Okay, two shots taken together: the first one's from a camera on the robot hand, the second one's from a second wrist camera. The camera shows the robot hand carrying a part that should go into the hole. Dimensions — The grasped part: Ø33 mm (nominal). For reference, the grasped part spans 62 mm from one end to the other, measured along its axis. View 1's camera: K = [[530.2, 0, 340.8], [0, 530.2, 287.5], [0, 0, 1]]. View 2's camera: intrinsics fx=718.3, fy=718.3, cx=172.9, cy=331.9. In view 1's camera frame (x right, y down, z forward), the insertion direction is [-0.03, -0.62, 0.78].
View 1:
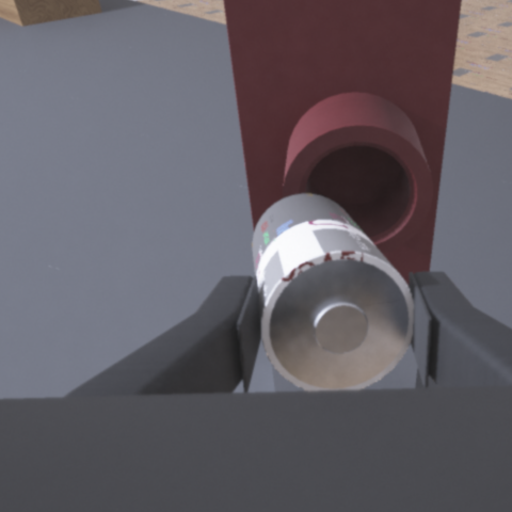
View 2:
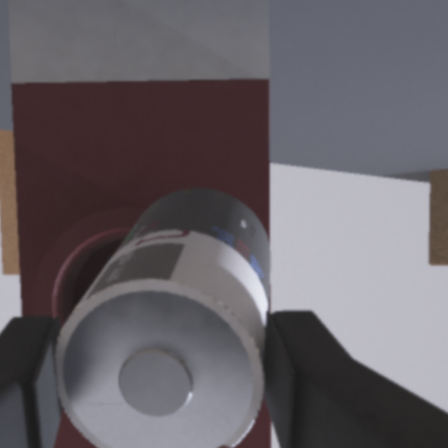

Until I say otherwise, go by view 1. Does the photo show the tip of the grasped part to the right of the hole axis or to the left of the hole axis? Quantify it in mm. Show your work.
Tip at x=305, y=245, hole at x=357, y=198
Gap along the axis ≈ 9.6 mm
Pushed straight in, it lands at x=306, y=229
Its miss has a component of 52.5 px to the left
Scale that way ≈ 3.1 px/mm
Offset = 52.5 / 3.1 = 16.9 mm
=> Left, 16.9 mm
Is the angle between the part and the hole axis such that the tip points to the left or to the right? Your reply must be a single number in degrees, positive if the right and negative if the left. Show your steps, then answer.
Tip at x=305, y=245
50 mm back along its center line: x=331, y=306
If it were straight, that would be at x=299, y=361
The difference has a component of 34.5 px to the right
At about 4.26 px/mm, that's 34.5 / 4.26 = 8.1 mm
Its tail end leans asin(8.1 / 50) = 9° that way, so its tip points to the left
=> -9
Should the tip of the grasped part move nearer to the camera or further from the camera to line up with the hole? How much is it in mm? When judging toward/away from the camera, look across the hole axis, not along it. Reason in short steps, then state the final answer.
Tip at x=305, y=245, hole at x=357, y=198
Gap along the axis ≈ 9.6 mm
Pushed straight in, it lands at x=306, y=229
Its miss has a component of 30.0 px further from the camera
Scale that way ≈ 2.69 px/mm
Offset = 30.0 / 2.69 = 11.2 mm
=> Nearer, 11.2 mm
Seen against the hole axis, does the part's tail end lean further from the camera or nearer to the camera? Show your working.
Tip at x=305, y=245
50 mm back along its center line: x=331, y=306
If it were straight, that would be at x=299, y=361
The difference has a component of 45.8 px nearer to the camera
At about 3.1 px/mm, that's 45.8 / 3.1 = 14.8 mm
Its tail end leans asin(14.8 / 50) = 17° that way, so its tip points further from the camera
=> Nearer
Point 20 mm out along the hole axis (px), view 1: x=361, y=232
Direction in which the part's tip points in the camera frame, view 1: [-0.18, -0.35, 0.92]
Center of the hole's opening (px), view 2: x=128, y=305
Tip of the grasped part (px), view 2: x=199, y=258
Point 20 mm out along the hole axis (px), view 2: x=124, y=312
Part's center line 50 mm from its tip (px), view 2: x=166, y=350
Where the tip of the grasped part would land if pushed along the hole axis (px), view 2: x=197, y=258
